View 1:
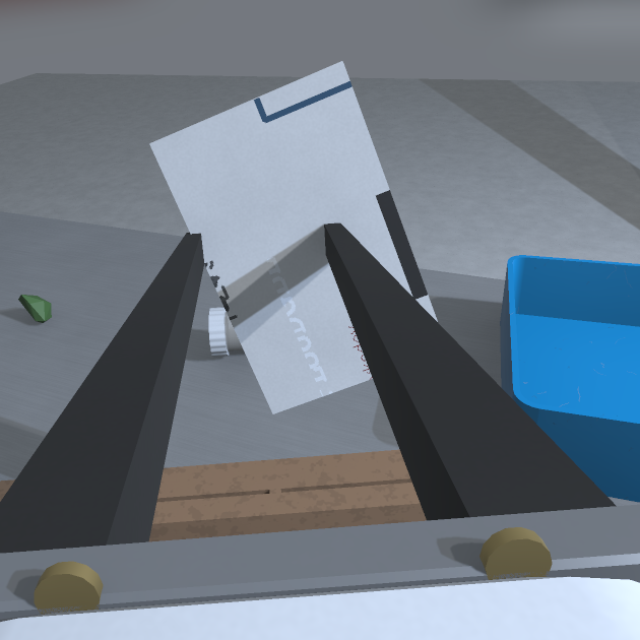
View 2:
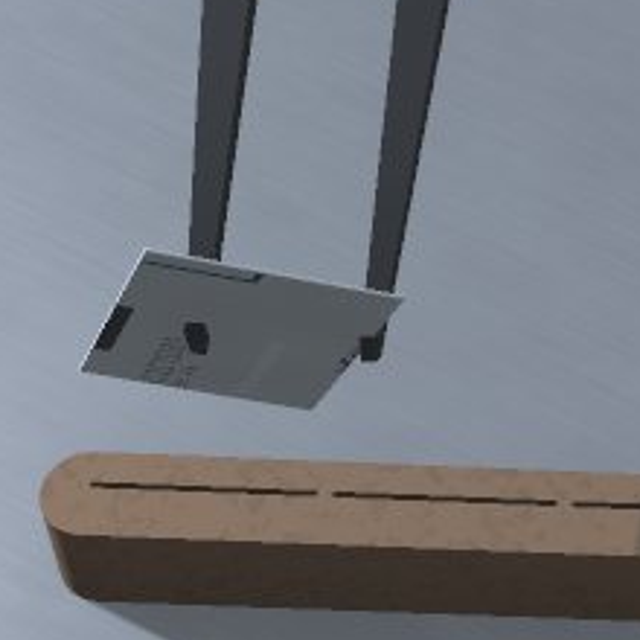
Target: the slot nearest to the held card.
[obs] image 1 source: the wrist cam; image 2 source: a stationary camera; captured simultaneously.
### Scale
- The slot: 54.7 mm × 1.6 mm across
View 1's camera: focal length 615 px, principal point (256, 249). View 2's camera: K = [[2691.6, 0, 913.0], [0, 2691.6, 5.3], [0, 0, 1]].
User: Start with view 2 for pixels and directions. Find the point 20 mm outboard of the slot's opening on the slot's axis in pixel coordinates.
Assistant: (196, 448)
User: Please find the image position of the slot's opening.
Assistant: (204, 489)
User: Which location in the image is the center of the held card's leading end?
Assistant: (197, 389)
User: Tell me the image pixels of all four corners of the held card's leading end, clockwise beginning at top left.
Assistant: (85, 369), (306, 406), (305, 410), (84, 372)
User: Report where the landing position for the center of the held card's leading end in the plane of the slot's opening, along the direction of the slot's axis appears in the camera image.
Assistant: (214, 481)
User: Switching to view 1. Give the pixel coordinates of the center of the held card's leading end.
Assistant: (359, 383)
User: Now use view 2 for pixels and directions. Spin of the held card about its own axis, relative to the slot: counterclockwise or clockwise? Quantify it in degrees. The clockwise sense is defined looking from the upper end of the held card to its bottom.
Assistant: 0.0°
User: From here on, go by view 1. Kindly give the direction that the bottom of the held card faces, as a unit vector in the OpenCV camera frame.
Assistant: [0.38, 0.89, 0.24]
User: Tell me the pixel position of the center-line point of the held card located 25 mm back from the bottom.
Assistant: (328, 308)
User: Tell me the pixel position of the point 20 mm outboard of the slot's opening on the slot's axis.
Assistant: (364, 438)
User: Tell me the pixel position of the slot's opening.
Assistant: (364, 484)
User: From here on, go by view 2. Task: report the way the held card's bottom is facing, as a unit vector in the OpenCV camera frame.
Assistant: [-0.41, 0.40, 0.82]
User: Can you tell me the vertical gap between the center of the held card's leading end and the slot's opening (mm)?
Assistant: 44 mm
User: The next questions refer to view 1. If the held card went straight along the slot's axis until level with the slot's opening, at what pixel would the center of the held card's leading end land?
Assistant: (359, 490)
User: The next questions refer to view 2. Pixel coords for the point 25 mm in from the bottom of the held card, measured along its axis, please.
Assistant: (218, 358)
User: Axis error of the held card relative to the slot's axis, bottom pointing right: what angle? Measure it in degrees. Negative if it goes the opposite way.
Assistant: -13.3
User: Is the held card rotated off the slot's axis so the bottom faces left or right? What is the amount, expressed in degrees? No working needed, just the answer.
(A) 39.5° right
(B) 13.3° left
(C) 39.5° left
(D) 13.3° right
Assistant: B
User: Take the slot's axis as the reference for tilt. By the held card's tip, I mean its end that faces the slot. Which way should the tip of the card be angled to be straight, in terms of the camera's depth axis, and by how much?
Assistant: Toward the camera, 17.4°
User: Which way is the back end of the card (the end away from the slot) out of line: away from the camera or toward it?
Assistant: Toward it
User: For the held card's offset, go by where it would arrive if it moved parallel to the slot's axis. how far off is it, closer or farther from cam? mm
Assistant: farther, 2 mm
